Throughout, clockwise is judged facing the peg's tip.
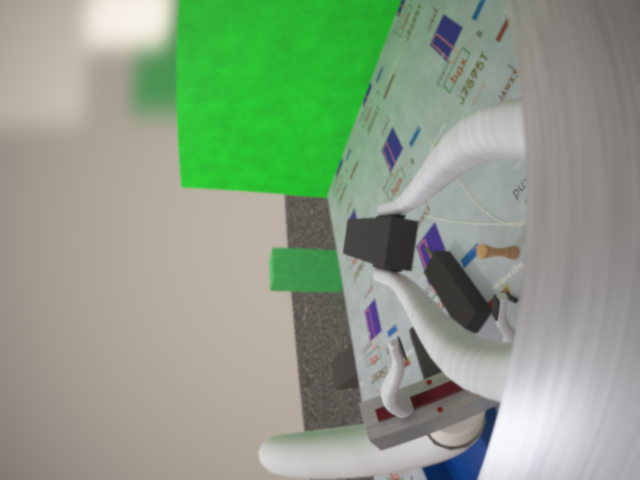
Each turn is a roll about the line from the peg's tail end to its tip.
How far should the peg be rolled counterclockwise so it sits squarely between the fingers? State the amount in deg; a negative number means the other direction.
-4

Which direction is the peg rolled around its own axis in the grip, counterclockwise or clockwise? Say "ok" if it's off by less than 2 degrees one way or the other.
counterclockwise
